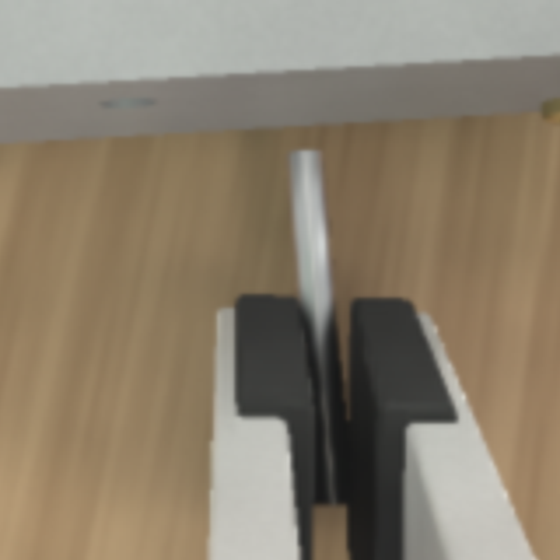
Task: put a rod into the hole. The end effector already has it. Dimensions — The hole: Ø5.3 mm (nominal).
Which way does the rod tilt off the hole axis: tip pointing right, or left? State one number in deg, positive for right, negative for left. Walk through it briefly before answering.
Tip at [304, 153]
30 mm back along its center line: [329, 462]
If it were straight, that would be at [329, 462]
The difference has a component of 0.0 px left
At about 10.24 px/mm, that's 0.0 / 10.24 = 0.0 mm
Its back end leans asin(0.0 / 30) = 0° that way
So: 0
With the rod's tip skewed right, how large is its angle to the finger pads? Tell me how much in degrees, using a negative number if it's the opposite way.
-5
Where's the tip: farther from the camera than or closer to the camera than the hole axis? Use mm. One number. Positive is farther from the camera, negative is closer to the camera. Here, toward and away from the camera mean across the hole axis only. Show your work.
Tip at [304, 153], hole at [128, 103]
Gap along the axis ≈ 3.3 mm
Pushed straight in, it lands at [301, 121]
Its miss has a component of 28.4 px farther from the camera
Scale that way ≈ 1.72 px/mm
Offset = 28.4 / 1.72 = 16.5 mm
So: 16.5
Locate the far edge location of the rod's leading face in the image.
[303, 156]
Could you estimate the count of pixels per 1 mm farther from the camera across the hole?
2.0
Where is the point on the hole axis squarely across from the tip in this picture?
[129, 138]
